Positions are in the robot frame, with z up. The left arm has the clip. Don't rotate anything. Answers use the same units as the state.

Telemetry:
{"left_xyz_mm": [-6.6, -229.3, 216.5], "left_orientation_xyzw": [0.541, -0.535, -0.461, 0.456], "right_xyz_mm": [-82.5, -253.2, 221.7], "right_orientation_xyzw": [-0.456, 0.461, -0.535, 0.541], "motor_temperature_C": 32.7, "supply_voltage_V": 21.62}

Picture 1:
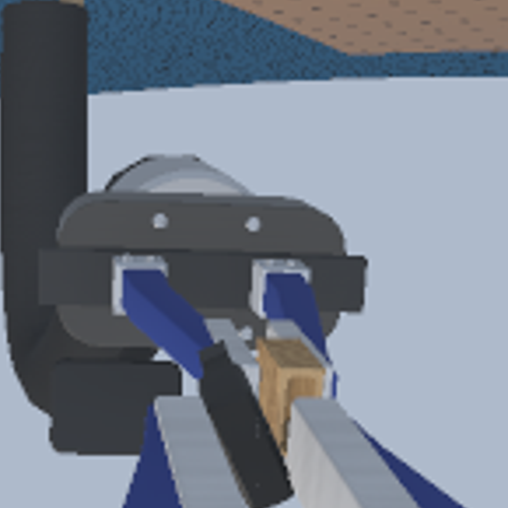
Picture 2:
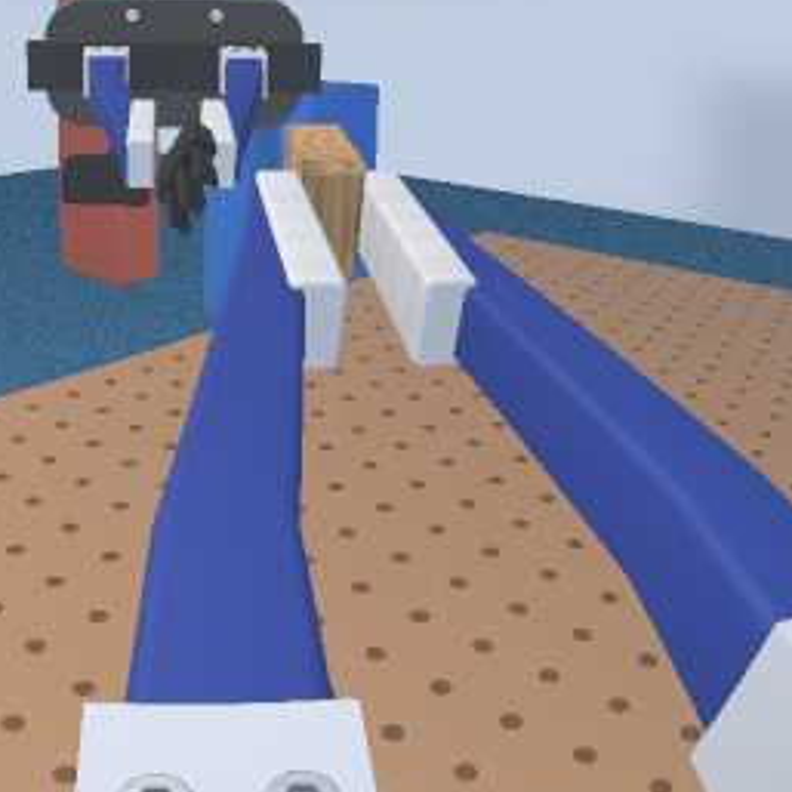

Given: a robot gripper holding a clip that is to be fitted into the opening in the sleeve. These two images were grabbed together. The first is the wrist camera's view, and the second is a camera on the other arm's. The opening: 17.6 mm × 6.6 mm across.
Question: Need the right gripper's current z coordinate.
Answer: 221.7

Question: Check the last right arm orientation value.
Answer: [-0.456, 0.461, -0.535, 0.541]

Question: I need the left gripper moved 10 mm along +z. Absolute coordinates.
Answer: [-6.6, -229.3, 226.5]
